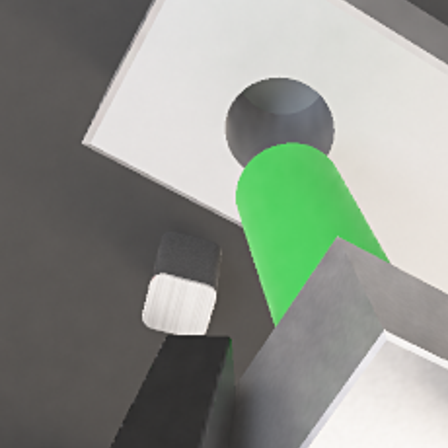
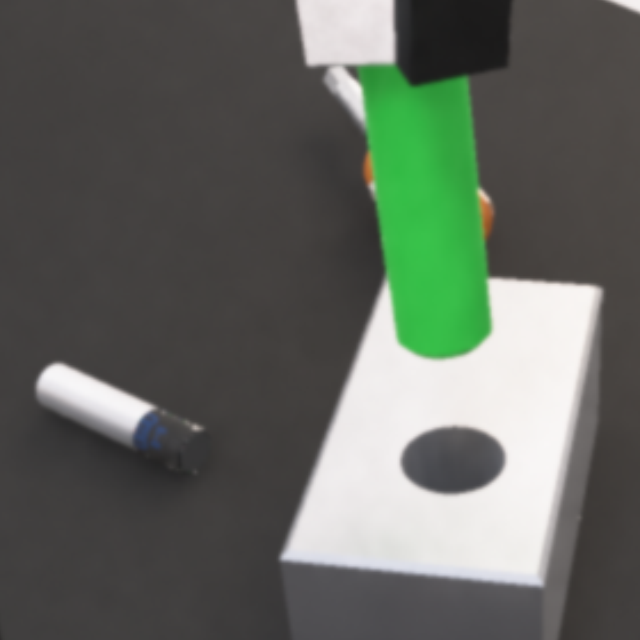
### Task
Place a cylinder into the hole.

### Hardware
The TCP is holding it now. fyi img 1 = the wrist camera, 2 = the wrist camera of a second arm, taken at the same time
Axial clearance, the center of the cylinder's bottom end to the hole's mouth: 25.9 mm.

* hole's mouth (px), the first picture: [280, 130]
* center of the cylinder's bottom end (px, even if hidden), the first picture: [287, 189]
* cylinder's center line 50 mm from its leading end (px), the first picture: [359, 353]
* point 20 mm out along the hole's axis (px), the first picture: [278, 174]
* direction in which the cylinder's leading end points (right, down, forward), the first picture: [-0.23, -0.49, 0.84]
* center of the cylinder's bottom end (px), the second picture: [445, 342]
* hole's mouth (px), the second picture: [453, 459]
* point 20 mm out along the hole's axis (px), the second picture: [449, 373]
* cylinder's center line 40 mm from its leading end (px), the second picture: [418, 121]
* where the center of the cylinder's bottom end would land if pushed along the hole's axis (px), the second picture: [451, 454]
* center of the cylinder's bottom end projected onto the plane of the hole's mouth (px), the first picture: [287, 131]

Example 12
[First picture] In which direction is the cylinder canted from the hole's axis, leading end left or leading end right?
left

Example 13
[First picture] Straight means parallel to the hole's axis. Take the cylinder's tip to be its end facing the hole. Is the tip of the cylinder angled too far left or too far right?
Too far left
